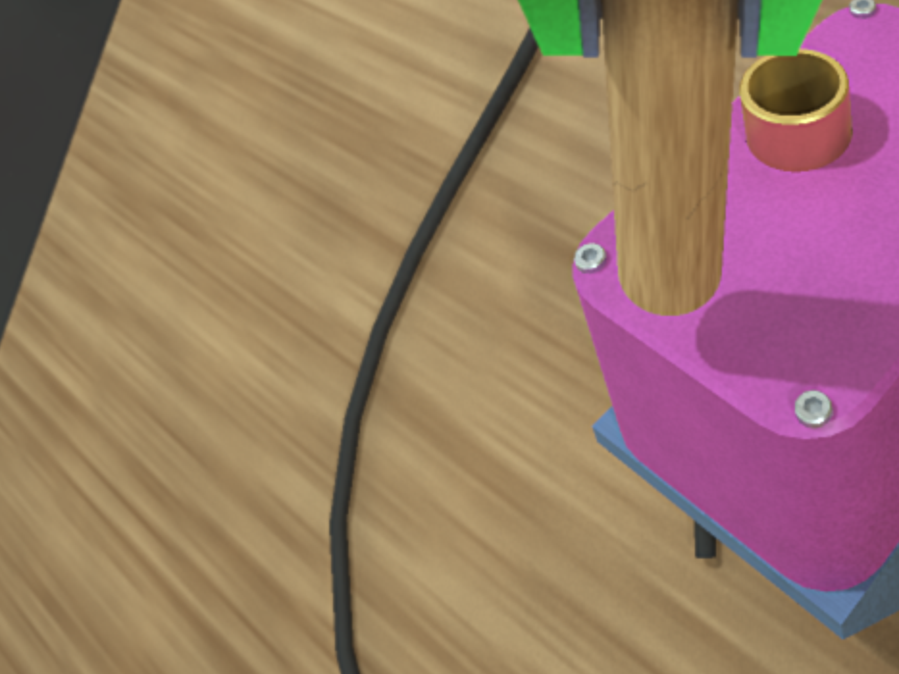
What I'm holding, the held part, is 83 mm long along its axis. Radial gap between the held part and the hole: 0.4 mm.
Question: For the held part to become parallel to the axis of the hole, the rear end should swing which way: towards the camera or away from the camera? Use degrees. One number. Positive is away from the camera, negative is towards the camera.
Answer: 9
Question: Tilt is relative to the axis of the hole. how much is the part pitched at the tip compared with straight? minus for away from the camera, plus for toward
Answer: -9°
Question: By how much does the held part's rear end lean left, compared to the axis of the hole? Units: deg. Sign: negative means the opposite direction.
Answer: -8
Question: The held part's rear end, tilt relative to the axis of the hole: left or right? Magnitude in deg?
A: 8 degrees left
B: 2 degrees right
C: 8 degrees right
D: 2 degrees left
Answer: C
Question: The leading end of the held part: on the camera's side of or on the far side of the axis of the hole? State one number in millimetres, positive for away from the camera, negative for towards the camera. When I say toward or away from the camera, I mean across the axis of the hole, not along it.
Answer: -37
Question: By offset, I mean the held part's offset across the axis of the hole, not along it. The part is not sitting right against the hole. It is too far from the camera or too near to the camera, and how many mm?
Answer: Too near to the camera, by 37 mm.
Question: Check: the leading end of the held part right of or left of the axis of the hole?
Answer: left
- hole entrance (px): (793, 83)
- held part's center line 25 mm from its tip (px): (669, 166)
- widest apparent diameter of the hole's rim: 92 px
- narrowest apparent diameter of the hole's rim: 62 px
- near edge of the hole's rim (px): (800, 115)
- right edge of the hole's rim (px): (839, 76)
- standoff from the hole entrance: 3 mm
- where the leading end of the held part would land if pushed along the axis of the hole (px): (672, 284)
